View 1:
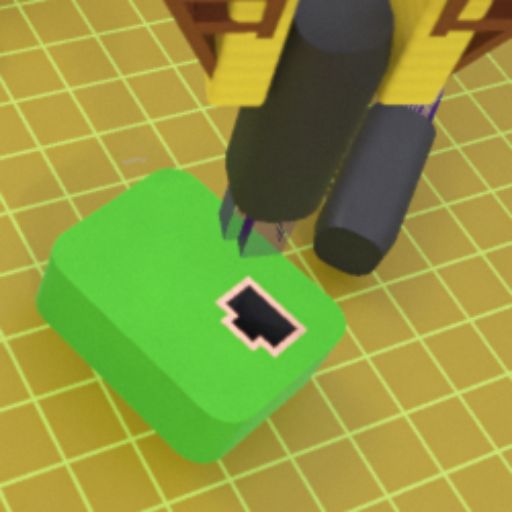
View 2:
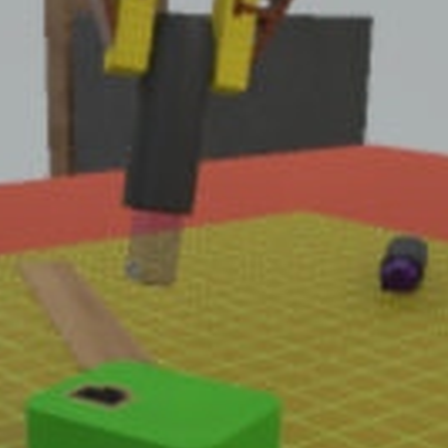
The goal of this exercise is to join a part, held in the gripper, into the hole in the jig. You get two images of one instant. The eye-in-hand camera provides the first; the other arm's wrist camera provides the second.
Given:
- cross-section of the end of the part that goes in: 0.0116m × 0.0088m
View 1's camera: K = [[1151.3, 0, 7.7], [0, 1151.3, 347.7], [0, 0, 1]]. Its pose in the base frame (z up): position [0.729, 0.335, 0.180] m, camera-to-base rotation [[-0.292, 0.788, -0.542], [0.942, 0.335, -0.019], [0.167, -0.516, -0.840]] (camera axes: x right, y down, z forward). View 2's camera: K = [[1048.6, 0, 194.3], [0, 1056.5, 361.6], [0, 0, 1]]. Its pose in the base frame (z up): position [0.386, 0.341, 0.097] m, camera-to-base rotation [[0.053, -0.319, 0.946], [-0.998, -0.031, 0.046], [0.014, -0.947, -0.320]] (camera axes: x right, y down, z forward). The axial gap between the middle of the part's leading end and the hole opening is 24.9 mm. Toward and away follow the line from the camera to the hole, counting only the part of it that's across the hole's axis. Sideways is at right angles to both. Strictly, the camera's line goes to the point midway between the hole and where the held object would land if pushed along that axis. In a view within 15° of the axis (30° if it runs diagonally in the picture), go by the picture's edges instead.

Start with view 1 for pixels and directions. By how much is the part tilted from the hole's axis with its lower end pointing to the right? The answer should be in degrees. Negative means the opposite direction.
3.6
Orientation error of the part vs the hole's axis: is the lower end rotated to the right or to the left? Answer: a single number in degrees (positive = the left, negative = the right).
-3.6
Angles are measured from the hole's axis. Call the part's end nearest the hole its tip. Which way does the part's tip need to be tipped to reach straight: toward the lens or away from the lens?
Toward the lens, by 13.5°.
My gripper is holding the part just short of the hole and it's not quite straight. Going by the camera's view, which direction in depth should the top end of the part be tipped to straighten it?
Away from the camera
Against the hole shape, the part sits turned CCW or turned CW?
CW
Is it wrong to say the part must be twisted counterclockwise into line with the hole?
No
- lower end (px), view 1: x=254, y=224
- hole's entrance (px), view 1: x=261, y=316
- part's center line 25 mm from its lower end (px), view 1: x=287, y=140
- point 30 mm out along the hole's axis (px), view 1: x=327, y=214
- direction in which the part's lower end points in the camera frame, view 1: [0.01, 0.37, 0.93]
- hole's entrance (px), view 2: x=100, y=396
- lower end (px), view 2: x=146, y=282
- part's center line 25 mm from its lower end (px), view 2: x=163, y=163
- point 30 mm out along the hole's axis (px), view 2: x=98, y=260
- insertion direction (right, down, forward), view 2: [-0.01, 0.95, 0.32]
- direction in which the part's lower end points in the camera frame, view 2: [-0.14, 0.98, 0.12]
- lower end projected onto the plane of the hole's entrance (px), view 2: x=146, y=393
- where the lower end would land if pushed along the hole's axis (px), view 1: x=206, y=309
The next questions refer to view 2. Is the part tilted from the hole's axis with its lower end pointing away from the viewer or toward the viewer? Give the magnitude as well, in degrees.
toward, 11.4°
